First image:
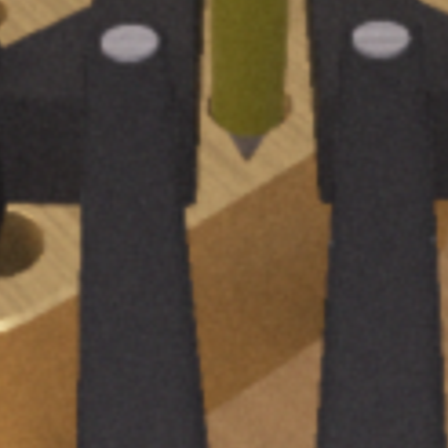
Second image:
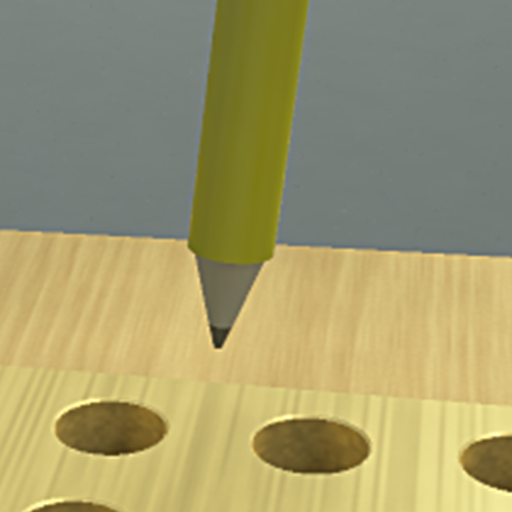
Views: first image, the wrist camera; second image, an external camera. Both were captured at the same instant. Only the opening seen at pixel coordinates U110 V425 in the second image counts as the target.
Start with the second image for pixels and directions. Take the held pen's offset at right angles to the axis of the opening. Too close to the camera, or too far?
Too far.
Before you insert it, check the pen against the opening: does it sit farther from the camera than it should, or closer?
Farther
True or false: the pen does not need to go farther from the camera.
True
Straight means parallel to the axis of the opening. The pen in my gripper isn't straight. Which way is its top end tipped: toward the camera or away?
Away from the camera.
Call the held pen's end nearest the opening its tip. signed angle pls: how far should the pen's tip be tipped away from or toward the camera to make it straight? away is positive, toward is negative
+6°
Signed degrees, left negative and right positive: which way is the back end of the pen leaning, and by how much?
+5°
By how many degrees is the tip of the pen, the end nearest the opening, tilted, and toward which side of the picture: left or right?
5° to the left
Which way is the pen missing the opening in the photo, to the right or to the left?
It's missing it to the right.
